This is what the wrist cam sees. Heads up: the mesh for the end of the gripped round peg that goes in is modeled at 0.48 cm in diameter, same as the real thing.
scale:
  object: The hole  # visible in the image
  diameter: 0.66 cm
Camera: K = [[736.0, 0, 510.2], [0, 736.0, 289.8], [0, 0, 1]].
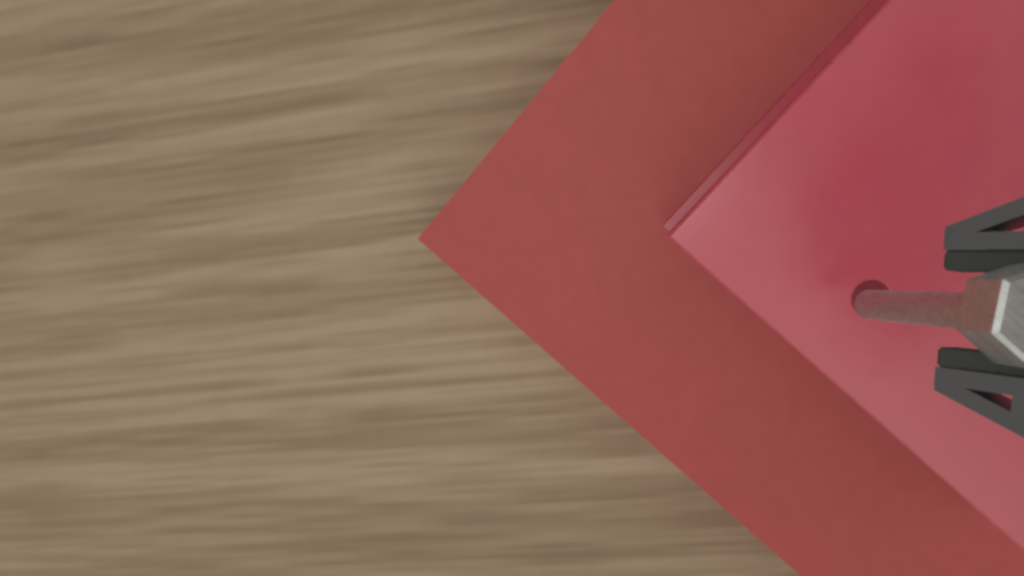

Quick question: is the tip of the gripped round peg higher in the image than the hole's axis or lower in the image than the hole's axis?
Higher

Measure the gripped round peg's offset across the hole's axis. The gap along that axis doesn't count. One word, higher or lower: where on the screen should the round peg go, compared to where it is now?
lower

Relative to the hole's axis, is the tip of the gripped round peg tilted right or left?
Left

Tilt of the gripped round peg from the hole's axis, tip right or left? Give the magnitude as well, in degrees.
Left, 8°

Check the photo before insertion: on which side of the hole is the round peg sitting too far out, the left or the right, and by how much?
The left, 3.9 mm

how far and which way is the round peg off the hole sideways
3.9 mm left

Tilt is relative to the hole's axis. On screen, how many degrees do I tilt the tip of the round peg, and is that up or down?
10°, up

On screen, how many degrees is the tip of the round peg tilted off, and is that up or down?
10°, down

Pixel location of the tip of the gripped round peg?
(869, 304)

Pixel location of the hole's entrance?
(871, 298)

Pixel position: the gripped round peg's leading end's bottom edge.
(869, 319)

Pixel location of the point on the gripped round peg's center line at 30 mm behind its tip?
(989, 312)

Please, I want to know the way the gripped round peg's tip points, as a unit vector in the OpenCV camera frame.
[0.01, -0.01, 1.00]

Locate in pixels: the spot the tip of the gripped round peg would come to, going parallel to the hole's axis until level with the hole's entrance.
(848, 291)

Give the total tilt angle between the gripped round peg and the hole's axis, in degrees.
13°
